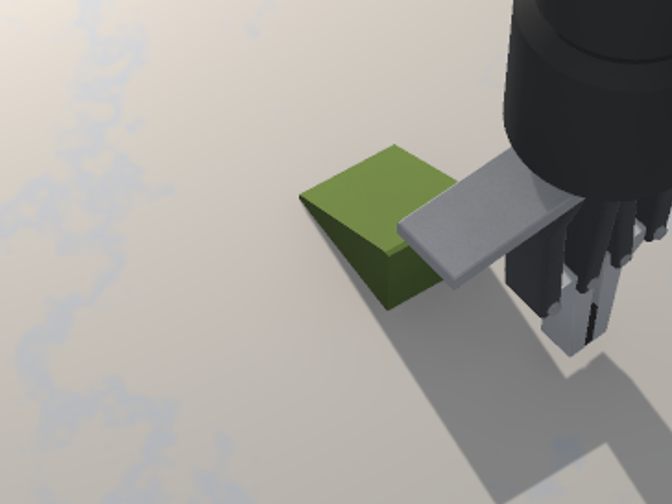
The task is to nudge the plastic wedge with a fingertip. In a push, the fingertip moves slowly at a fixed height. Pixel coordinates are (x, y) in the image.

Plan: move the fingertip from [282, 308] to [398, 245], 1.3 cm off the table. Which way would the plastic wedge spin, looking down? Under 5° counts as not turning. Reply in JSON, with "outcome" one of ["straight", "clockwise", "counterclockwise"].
{"outcome": "counterclockwise"}
